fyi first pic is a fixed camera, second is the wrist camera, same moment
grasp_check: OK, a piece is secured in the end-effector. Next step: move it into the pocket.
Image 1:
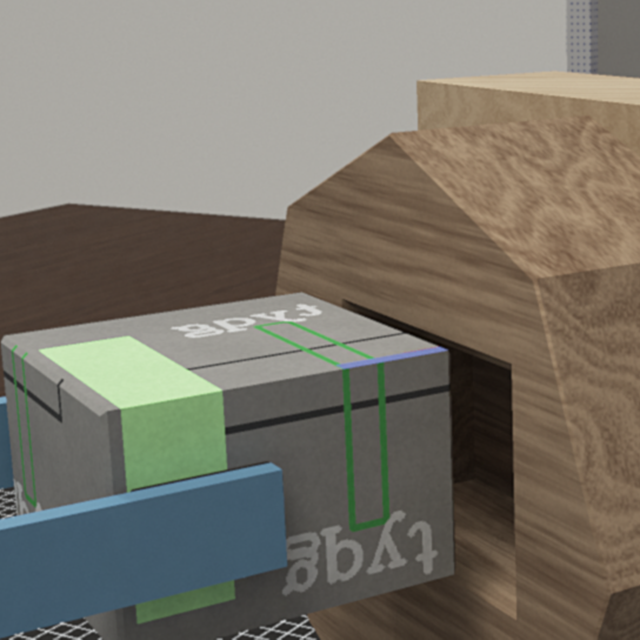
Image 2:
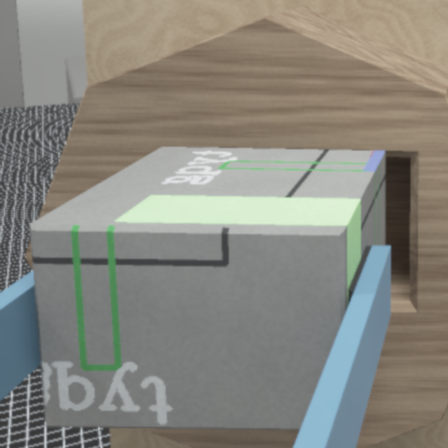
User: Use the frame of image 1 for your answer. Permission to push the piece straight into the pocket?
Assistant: No. Move the piece 5.3 mm down in the image and 2.6 mm towards the camera. Then guide it straight in.
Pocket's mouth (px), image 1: [422, 447]
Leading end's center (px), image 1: [376, 422]
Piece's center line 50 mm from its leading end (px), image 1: [63, 486]
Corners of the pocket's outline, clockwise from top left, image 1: [347, 311], [504, 374], [509, 603], [355, 506]
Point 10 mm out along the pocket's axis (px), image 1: [366, 459]
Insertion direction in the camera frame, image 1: [0.84, -0.13, 0.53]
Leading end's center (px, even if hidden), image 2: [276, 222]
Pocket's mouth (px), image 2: [302, 231]
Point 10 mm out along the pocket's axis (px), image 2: [291, 247]
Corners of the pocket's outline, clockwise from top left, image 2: [191, 155], [409, 159], [409, 304], [197, 301]
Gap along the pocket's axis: 5.7 mm
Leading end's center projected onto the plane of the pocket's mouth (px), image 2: [283, 214]
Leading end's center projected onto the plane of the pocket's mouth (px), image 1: [408, 416]
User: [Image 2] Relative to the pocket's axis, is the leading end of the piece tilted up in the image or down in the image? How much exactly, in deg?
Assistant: 0°
